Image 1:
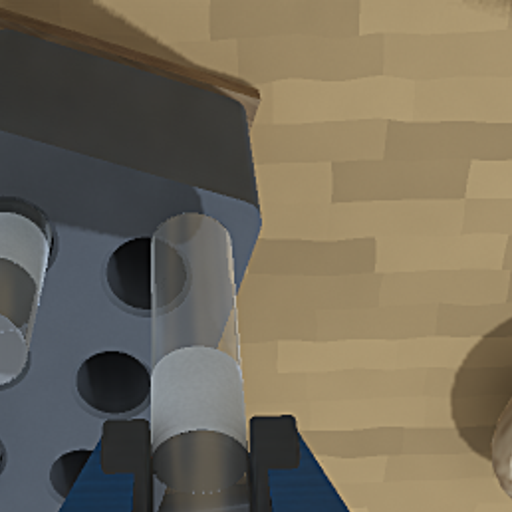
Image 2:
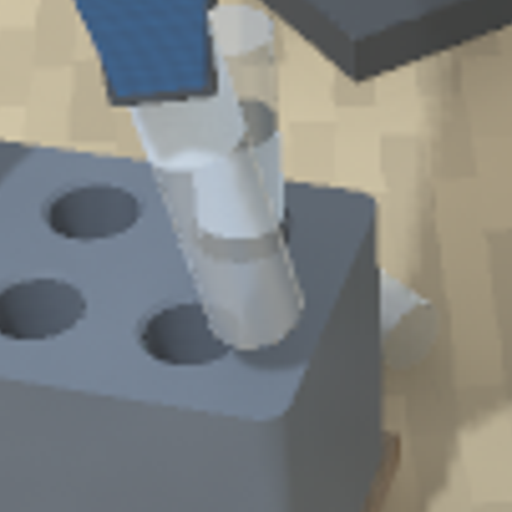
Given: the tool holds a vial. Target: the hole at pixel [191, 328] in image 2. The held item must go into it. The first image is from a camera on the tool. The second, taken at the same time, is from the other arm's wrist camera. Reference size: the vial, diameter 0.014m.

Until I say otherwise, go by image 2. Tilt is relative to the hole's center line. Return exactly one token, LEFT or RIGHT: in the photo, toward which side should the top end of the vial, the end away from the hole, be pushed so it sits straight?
RIGHT
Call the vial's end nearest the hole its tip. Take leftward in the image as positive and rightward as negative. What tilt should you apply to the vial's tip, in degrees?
12°
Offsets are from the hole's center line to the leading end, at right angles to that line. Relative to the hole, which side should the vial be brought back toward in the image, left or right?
Left
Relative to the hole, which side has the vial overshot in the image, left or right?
Right
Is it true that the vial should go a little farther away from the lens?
Yes
